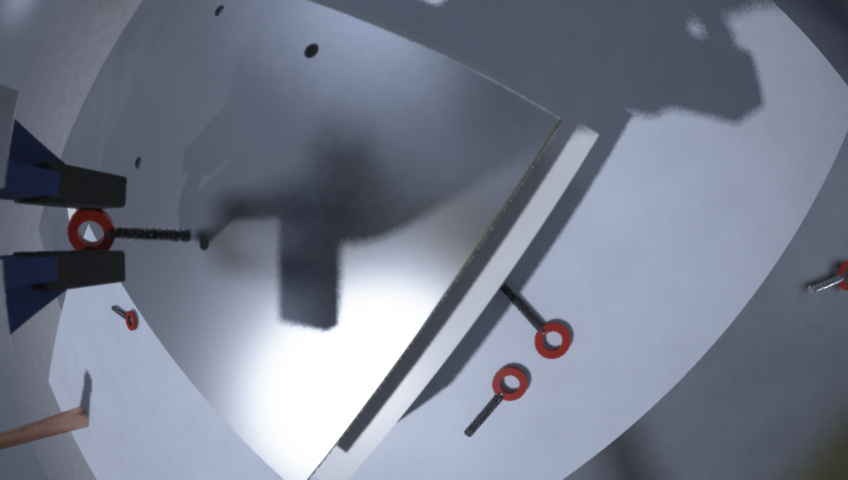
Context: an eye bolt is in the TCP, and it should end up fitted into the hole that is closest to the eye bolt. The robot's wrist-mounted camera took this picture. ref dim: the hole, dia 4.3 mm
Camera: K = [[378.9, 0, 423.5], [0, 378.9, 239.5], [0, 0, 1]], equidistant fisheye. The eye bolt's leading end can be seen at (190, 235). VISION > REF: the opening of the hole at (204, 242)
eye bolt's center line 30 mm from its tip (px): (89, 231)
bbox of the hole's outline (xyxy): [199, 235, 209, 250]
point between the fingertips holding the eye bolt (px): (105, 229)
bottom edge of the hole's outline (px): (203, 250)
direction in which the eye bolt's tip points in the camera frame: [0.73, 0.04, 0.68]
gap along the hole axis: 2.0 mm
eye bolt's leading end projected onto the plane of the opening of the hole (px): (195, 236)
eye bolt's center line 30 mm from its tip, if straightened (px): (98, 232)

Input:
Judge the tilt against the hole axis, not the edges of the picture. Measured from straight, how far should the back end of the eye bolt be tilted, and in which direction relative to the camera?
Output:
32°, toward the camera

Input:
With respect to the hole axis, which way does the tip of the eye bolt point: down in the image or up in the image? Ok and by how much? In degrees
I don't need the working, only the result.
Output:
0°

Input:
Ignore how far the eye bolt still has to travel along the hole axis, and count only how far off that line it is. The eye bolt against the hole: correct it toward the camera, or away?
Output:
toward the camera

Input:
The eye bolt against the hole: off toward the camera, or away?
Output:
away

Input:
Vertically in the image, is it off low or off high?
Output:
High

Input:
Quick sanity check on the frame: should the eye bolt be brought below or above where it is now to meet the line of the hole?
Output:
Below
